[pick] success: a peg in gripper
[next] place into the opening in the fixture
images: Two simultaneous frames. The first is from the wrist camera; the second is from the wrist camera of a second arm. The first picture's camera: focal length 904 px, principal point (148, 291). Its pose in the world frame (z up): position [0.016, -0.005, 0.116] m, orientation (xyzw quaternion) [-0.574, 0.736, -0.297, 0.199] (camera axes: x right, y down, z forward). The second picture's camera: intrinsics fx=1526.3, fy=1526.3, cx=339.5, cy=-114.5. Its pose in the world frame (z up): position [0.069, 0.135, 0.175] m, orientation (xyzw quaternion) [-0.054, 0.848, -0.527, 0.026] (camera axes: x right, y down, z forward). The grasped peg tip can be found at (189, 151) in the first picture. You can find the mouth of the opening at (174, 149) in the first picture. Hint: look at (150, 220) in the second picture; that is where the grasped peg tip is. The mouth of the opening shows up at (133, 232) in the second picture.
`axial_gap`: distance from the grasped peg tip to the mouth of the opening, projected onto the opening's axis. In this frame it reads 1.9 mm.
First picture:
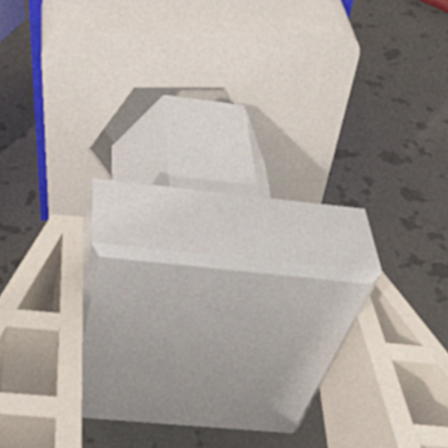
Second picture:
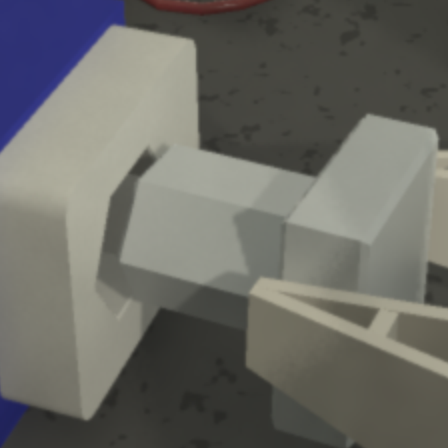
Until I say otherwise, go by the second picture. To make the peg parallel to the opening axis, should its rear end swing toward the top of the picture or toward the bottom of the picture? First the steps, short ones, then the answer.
Leading end at (150, 220)
30 mm back along its center line: (338, 268)
If it were straight, that would be at (341, 262)
The difference has a component of 6.5 px toward the bottom of the picture
At about 7.15 px/mm, that's 6.5 / 7.15 = 0.9 mm
Its rear end leans asin(0.9 / 30) = 2° that way, so its leading end points toward the top of the picture
=> up
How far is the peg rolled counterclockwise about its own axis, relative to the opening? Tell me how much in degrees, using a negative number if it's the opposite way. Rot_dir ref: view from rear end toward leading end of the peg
-7
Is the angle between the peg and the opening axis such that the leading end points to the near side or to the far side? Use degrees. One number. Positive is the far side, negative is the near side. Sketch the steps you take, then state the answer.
If it were straight, the peg would be seen about 70° from end-on
It's seen about 68° from end-on
Its rear end leans 70 - 68 = 2° to the near side, so its leading end points to the far side
=> +2
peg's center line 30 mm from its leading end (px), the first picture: (202, 300)
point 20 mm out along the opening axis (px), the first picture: (187, 241)
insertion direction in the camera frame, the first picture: [-0.07, -0.75, 0.66]
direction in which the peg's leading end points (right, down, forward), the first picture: [-0.03, -0.75, 0.67]
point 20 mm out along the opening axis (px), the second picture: (259, 260)
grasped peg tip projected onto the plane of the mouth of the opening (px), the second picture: (138, 217)
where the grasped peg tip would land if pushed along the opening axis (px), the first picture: (187, 143)
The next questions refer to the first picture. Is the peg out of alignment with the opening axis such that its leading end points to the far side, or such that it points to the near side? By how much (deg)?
0°
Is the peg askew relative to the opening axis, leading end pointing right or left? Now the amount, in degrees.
right, 3°
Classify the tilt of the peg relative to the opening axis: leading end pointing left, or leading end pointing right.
right
